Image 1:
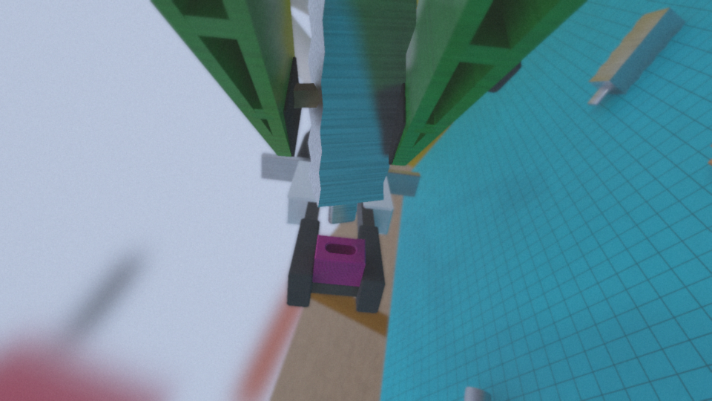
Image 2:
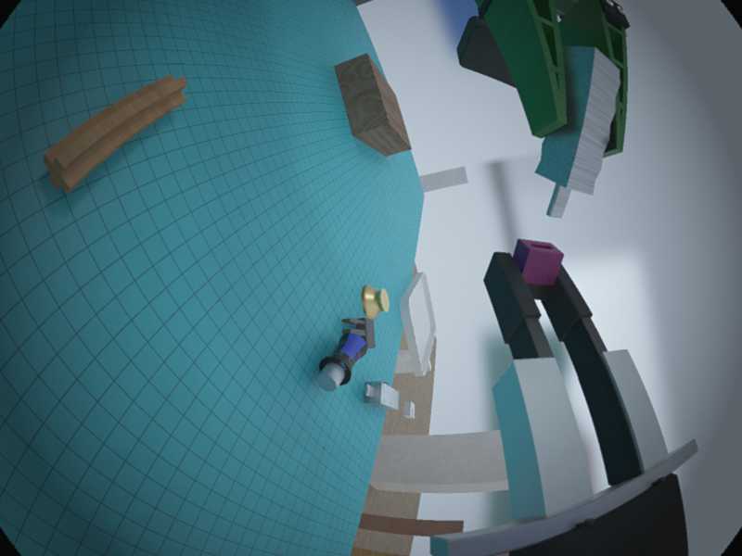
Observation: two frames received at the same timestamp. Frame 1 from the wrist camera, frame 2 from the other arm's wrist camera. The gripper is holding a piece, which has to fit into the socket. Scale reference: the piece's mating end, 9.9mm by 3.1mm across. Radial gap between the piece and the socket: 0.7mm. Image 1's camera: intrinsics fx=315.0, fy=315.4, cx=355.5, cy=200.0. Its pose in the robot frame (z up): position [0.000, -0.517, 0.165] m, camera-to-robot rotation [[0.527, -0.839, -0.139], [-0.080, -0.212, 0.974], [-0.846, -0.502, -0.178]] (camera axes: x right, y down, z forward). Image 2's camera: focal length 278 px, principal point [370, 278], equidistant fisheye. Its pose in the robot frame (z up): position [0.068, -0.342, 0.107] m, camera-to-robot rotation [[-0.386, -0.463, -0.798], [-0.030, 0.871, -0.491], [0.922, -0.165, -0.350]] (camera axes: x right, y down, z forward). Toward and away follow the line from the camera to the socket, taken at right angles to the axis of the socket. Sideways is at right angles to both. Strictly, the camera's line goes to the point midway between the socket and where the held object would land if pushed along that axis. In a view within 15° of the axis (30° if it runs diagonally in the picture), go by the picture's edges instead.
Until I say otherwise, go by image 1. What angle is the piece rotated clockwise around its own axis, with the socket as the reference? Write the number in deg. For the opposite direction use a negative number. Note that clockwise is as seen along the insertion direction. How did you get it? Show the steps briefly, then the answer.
Across its tip, its midline runs from [328, 221] to [354, 218]
Matched to the socket, that would run from [328, 219] to [355, 221]
So it's rolled about 17° anticlockwise
=> -17

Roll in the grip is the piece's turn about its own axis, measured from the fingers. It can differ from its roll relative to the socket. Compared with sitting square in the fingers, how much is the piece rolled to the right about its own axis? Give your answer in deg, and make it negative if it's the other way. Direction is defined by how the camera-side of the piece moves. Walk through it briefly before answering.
Across its tip, its midline runs from [328, 221] to [354, 218]
Square in the fingers, that would run from [328, 219] to [355, 221]
So it's rolled about 17° to the right
=> 17

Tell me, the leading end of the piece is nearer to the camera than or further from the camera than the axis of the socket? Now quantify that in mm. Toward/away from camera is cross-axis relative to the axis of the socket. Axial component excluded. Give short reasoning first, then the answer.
Image 1: tip at [341, 220], socket at [341, 248]
Image 2: tip at [553, 216], socket at [541, 245]
Let g be the gap along the axis, d the offset away from image 1's camera, and s the offset to the right in image 1
s ≈ -1.5 mm
In image 1 it looks 9.5 mm out along the axis: 0.63 g + 0.77 d + 0.01 s = 9.5
In image 2 it looks 13.3 mm out along the axis: 0.96 g - 0.25 d - 0.15 s = 13.3
Solving: g = 13.9 mm, d = 1.0 mm
=> further, 1.0 mm

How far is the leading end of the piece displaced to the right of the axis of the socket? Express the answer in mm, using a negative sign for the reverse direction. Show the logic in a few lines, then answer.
Tip at [341, 220], socket at [341, 248]
Gap along the axis ≈ 13.9 mm
Pushed straight in, it lands at [337, 245]
Its miss has a component of 4.0 px to the left
Scale that way ≈ 2.66 px/mm
Offset = 4.0 / 2.66 = 1.5 mm
=> -1.5

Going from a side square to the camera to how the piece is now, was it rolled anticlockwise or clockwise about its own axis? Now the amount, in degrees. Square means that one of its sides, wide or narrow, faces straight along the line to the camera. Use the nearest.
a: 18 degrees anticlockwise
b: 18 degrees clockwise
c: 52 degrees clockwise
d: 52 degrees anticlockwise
a

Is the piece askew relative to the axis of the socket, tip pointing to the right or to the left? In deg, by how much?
right, 4 degrees

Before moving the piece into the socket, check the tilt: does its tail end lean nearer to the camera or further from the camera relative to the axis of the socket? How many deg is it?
further, 4 degrees

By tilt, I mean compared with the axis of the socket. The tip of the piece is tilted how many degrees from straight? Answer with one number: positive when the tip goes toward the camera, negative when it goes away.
+4°
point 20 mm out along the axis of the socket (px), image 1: [348, 210]
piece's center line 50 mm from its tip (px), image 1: [354, 71]
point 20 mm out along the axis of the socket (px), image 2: [553, 200]
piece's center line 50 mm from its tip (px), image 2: [585, 98]
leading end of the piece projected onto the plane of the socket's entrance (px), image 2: [545, 247]
